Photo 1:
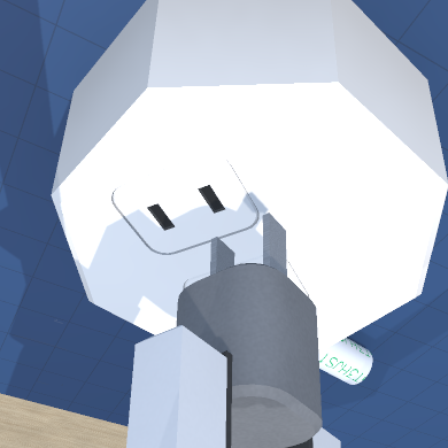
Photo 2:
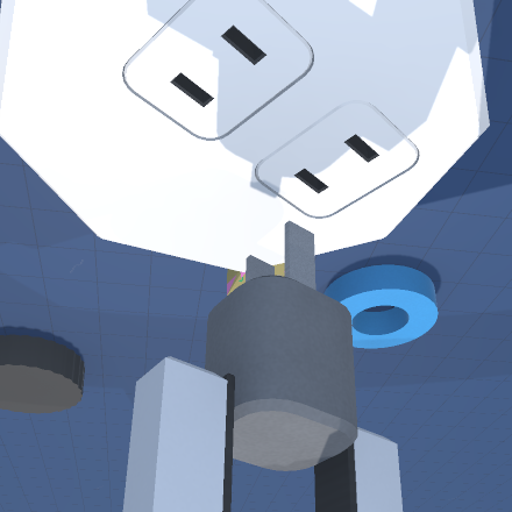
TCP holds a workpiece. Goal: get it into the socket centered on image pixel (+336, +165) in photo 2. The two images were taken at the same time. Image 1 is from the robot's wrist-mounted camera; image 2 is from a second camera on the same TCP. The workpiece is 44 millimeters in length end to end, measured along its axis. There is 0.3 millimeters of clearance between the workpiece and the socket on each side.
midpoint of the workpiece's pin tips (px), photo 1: (248, 233)
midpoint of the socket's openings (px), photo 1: (186, 208)
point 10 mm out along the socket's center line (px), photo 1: (183, 241)
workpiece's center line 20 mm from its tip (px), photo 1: (248, 314)
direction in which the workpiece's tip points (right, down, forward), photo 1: [0.00, -0.89, 0.46]
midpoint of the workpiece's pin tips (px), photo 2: (279, 245)
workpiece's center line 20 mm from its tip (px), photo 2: (279, 327)
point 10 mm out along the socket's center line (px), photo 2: (339, 206)
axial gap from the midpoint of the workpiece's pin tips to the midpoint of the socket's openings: 12.1 mm
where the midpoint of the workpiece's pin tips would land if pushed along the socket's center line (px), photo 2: (277, 197)
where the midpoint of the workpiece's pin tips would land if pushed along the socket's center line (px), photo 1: (248, 192)

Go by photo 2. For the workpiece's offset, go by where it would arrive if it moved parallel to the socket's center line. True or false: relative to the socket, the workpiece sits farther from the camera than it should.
True

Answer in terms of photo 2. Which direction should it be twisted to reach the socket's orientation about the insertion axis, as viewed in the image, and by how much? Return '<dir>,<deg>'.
clockwise,9

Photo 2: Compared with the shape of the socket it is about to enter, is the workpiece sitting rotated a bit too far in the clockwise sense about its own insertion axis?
No

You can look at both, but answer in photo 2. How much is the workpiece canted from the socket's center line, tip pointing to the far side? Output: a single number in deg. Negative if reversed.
4

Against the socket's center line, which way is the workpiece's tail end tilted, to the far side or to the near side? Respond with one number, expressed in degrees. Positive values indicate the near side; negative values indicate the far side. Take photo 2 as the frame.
4

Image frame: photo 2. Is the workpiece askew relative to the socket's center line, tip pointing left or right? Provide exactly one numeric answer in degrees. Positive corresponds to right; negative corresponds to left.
1

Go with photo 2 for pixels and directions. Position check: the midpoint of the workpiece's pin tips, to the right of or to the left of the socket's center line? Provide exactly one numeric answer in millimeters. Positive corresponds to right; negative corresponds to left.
-12.2

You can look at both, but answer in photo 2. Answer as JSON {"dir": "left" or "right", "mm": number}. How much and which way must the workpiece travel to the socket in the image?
{"dir": "right", "mm": 12.2}
